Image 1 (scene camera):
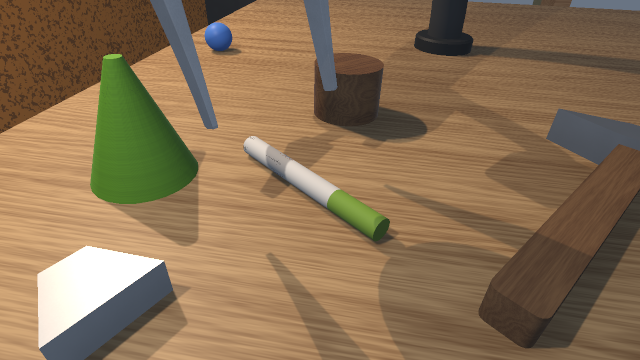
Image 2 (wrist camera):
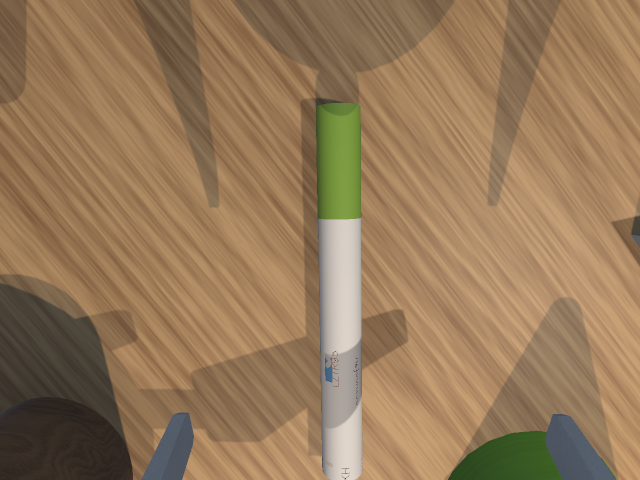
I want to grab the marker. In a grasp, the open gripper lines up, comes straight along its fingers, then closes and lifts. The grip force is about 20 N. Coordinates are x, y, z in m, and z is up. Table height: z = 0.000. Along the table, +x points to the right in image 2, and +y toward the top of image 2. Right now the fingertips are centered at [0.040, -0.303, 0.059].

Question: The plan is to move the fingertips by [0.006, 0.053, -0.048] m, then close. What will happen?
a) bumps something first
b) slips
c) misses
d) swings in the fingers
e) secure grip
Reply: e

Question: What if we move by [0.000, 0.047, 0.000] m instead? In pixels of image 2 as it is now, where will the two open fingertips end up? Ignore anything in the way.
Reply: [185, 253] and [560, 251]

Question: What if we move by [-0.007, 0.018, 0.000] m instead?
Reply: [161, 360] and [524, 361]

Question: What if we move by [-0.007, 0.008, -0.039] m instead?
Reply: [205, 344] and [473, 344]
